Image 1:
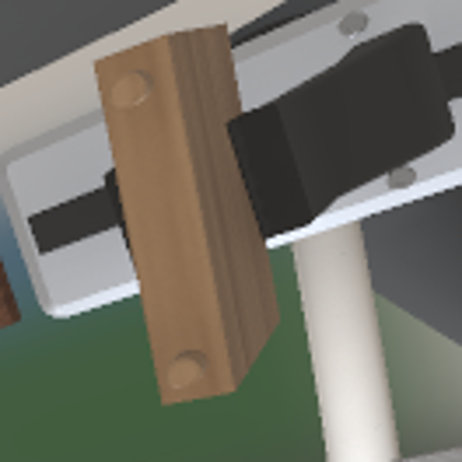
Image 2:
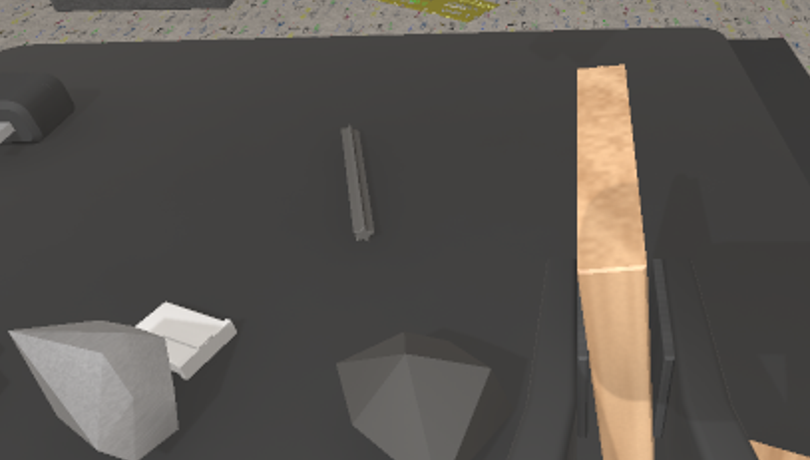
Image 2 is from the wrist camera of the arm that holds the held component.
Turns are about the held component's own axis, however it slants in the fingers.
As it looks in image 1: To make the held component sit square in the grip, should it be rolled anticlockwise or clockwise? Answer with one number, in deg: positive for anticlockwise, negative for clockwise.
+6

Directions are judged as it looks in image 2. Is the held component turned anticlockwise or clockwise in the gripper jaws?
Anticlockwise
